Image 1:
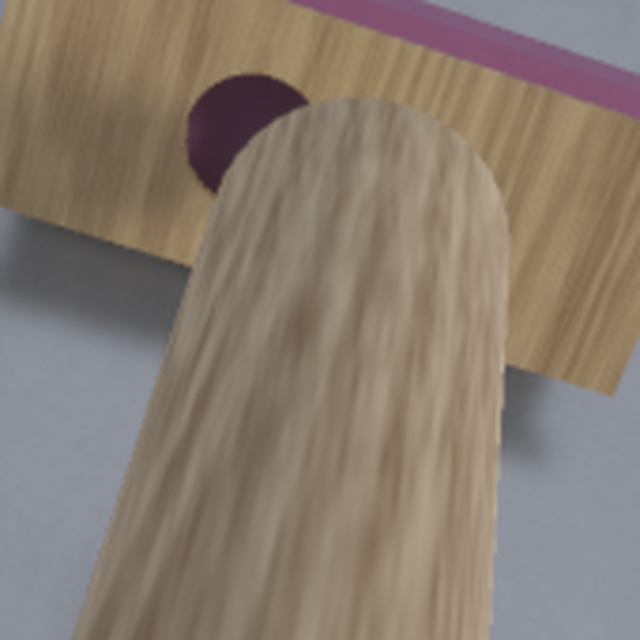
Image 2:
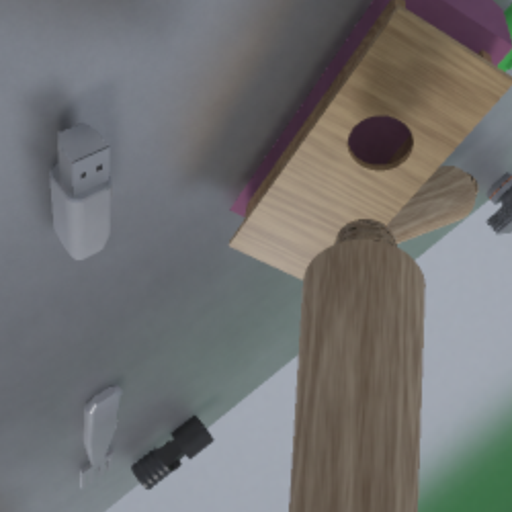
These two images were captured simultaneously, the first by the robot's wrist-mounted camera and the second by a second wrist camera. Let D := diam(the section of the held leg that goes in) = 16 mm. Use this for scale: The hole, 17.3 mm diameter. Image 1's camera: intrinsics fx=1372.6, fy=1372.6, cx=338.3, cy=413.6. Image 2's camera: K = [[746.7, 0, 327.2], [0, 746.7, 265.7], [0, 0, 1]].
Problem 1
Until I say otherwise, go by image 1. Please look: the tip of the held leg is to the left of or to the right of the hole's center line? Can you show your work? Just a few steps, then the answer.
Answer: Tip at (368, 193), hole at (253, 145)
Gap along the axis ≈ 24.0 mm
Pushed straight in, it lands at (366, 144)
Its miss has a component of 112.9 px to the right
Scale that way ≈ 8.16 px/mm
Offset = 112.9 / 8.16 = 13.8 mm
Answer: Right
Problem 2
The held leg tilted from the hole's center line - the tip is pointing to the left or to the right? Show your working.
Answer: Tip at (368, 193)
50 mm back along its center line: (331, 392)
If it were straight, that would be at (376, 364)
The difference has a component of 44.4 px to the left
At about 13.61 px/mm, that's 44.4 / 13.61 = 3.3 mm
Its rear end leans asin(3.3 / 50) = 4° that way, so its tip points to the right
Answer: Right
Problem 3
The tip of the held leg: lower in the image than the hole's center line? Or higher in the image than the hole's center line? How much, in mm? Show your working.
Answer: Tip at (368, 193), hole at (253, 145)
Gap along the axis ≈ 24.0 mm
Pushed straight in, it lands at (366, 144)
Its miss has a component of 0.4 px toward the top of the picture
Scale that way ≈ 8.12 px/mm
Offset = 0.4 / 8.12 = 0.0 mm
Answer: 0.0 mm
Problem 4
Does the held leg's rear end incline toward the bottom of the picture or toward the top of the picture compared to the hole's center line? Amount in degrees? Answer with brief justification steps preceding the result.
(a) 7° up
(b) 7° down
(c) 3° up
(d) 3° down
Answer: Tip at (368, 193)
50 mm back along its center line: (331, 392)
If it were straight, that would be at (376, 364)
The difference has a component of 29.0 px toward the bottom of the picture
At about 12.62 px/mm, that's 29.0 / 12.62 = 2.3 mm
Its rear end leans asin(2.3 / 50) = 3° that way, so its tip points toward the top of the picture
Answer: d
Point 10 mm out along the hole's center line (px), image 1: (247, 163)
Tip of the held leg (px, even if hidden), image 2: (366, 242)
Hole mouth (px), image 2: (380, 144)
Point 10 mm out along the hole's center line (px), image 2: (380, 166)
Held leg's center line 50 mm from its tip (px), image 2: (358, 394)
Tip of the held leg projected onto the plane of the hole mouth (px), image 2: (366, 184)
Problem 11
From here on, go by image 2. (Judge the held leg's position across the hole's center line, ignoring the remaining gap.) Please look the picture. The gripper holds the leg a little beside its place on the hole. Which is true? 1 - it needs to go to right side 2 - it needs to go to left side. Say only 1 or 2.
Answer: 1
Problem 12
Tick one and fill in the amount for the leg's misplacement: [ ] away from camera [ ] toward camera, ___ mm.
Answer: Away from camera, 13.3 mm
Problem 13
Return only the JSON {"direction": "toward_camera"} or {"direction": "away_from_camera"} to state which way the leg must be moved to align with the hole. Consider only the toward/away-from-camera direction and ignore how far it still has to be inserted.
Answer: {"direction": "toward_camera"}
